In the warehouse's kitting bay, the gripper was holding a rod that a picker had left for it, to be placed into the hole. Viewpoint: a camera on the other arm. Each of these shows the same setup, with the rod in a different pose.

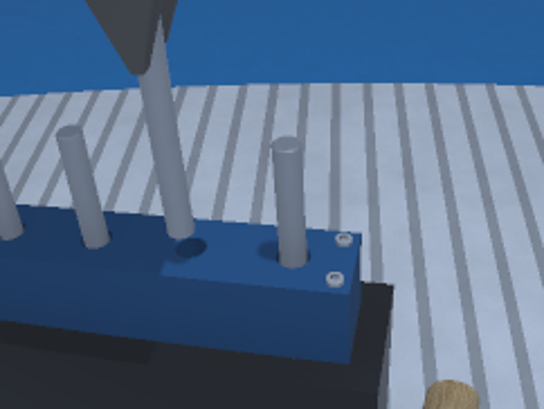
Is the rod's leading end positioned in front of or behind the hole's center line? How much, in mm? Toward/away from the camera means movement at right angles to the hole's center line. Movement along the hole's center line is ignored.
In front, 5 mm

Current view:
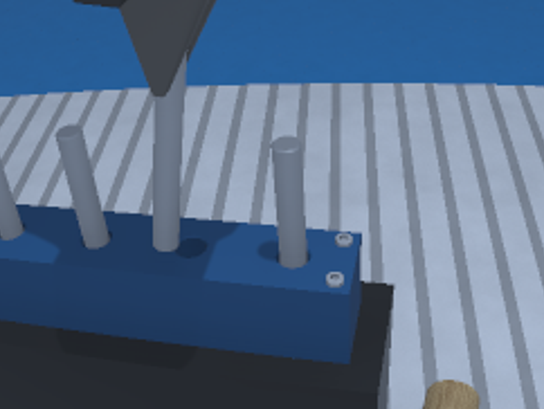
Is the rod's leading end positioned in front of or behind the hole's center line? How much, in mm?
Behind, 3 mm

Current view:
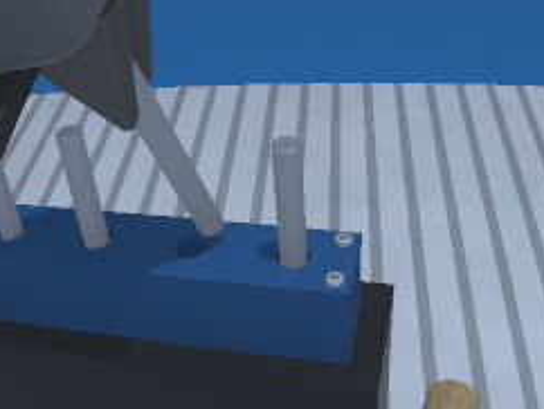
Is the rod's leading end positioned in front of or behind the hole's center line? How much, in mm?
Behind, 1 mm
